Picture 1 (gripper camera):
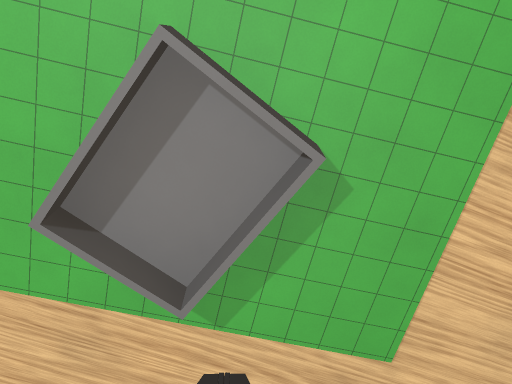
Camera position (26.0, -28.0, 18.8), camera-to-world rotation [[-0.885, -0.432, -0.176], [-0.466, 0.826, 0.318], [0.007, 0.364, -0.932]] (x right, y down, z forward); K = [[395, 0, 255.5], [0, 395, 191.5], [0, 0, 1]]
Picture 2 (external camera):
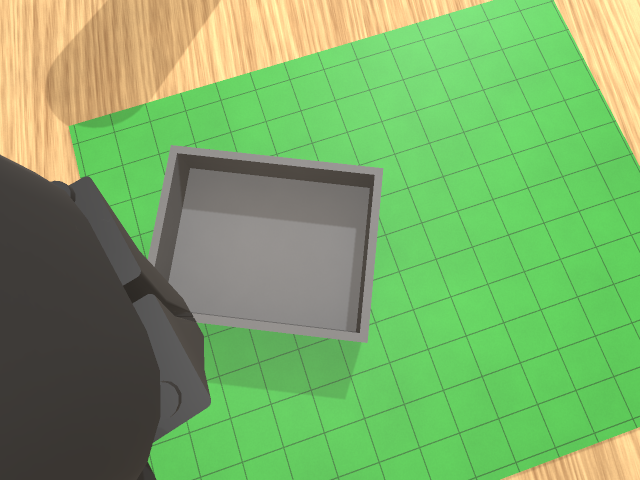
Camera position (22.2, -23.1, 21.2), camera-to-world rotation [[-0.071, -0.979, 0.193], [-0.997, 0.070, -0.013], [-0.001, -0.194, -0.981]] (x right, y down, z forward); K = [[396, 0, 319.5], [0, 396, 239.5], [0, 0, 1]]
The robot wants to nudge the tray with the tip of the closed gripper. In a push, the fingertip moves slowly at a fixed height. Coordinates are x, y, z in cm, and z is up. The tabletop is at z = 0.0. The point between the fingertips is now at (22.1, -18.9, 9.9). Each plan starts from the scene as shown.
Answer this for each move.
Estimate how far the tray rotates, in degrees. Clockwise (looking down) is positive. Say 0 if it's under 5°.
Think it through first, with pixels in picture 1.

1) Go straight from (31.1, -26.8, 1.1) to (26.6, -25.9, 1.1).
Center of mass: (178, 181)
Path: (125, 3) to (218, 77)
Looking along the push, its line passes 5.1 cm left of the center of mass.
Pushing on the left turns it clockwise.
Answer: 26

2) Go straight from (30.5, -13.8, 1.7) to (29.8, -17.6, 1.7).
Center of mass: (178, 181)
Path: (39, 263) to (78, 207)
Looking along the push, its line passes 3.0 cm left of the center of mass.
Pushing on the left turns it clockwise.
Answer: 13

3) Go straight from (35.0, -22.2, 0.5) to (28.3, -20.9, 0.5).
Center of mass: (178, 181)
Path: (9, 60) to (141, 153)
Looking along the push, its line passes 0.1 cm right of the center of mass.
That leaves almost no lever to turn it.
Answer: 0

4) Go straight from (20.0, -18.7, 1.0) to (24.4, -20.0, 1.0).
Center of mass: (178, 181)
Path: (273, 265) to (206, 209)
Looking along the push, its line passes 0.1 cm left of the center of mass.
That leaves almost no lever to turn it.
Answer: 0

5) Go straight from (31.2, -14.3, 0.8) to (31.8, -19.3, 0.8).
Center of mass: (178, 181)
Path: (39, 240) to (56, 151)
Looking along the push, its line passes 5.8 cm left of the center of mass.
Pushing on the left turns it clockwise.
Answer: 30

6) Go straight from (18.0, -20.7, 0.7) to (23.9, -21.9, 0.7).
Center of mass: (178, 181)
Path: (323, 247) to (233, 179)
Looking along the push, its line passes 1.7 cm right of the center of mass.
Pushing on the right turns it counterclockwise.
Answer: -18
